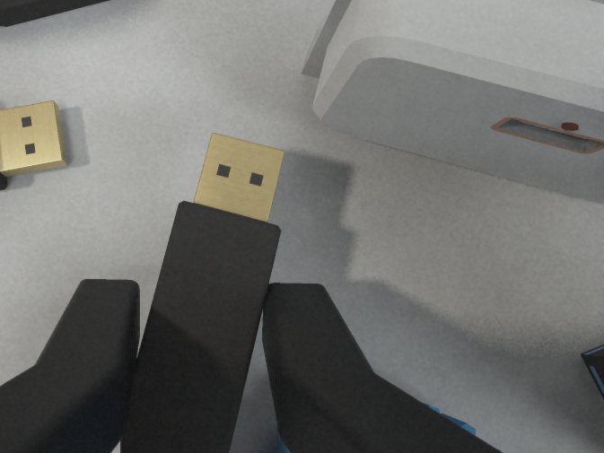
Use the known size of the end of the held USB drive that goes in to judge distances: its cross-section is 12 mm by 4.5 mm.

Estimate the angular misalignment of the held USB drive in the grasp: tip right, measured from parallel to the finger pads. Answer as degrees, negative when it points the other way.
14

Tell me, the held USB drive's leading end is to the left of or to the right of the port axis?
Left

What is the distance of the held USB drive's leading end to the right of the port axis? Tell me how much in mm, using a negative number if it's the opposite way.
-41.9

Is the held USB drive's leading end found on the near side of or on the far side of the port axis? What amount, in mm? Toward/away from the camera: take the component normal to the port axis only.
5.2 mm to the far side

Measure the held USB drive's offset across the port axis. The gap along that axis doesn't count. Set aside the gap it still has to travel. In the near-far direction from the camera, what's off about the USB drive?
It's too far from the camera.

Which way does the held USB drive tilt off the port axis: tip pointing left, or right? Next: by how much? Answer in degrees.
1° left

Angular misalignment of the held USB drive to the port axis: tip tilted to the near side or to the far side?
Near side

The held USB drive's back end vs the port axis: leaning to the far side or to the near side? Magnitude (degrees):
2° to the far side

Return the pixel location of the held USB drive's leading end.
[247, 143]

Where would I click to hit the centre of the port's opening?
[548, 135]

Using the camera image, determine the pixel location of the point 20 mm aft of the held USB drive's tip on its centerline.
[217, 264]

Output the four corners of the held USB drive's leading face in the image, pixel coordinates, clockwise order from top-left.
[212, 131], [285, 150], [282, 155], [211, 137]

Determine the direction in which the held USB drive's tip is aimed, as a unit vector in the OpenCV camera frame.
[0.26, -0.94, 0.20]

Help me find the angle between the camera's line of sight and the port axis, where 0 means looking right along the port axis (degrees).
70

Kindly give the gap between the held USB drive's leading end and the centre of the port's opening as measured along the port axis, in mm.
9.1

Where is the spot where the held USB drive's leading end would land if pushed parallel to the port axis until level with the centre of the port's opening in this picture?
[261, 92]
